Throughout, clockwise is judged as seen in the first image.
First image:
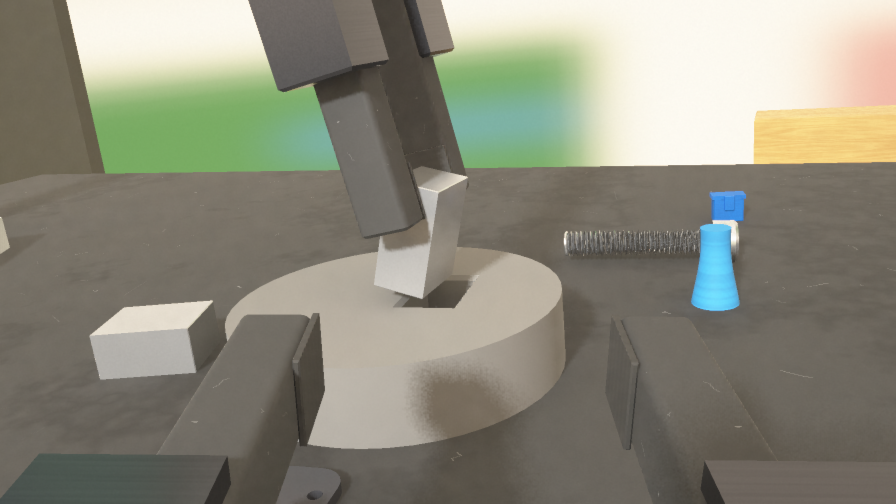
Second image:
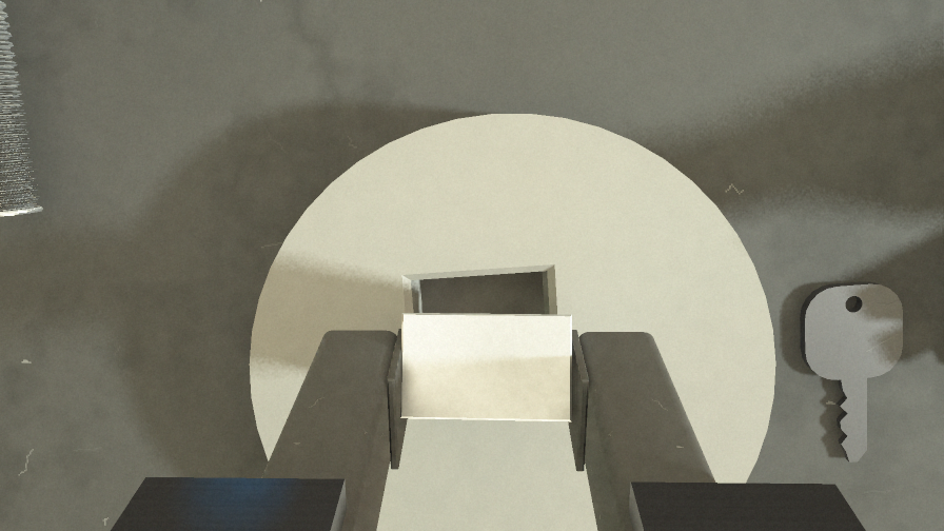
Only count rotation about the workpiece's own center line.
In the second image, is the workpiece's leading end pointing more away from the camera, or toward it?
Away

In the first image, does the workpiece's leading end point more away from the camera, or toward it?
Away

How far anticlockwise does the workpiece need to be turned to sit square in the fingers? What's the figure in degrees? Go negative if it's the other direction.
0
